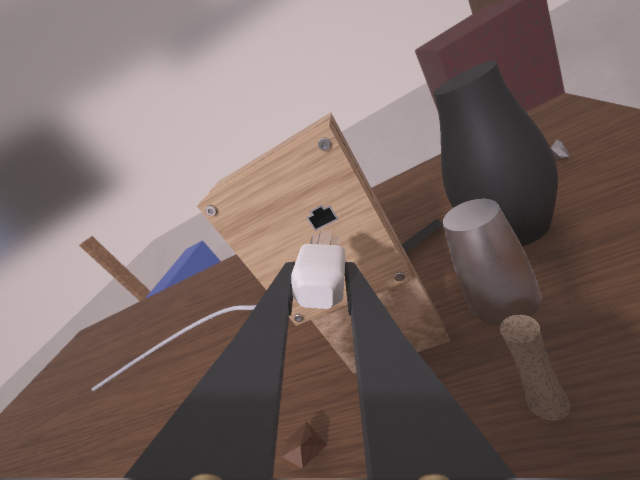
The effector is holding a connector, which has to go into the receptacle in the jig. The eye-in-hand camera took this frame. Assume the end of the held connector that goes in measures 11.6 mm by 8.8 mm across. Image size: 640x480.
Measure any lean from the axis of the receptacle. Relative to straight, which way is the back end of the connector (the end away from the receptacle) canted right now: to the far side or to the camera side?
Camera side
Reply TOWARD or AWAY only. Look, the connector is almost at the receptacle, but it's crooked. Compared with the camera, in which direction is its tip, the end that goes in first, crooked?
AWAY
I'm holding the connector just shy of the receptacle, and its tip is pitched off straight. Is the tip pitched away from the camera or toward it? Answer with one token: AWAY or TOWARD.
AWAY
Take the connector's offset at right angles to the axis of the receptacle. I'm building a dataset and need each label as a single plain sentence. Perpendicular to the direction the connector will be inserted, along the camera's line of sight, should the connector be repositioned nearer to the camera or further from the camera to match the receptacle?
It should be repositioned further from the camera.
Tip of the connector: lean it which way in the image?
Left
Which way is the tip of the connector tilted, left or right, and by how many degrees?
Right, 3.4 degrees
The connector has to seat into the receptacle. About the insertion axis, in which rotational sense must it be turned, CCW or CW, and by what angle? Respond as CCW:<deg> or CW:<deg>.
CCW:30.6
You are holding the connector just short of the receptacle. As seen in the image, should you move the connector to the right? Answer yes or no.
No
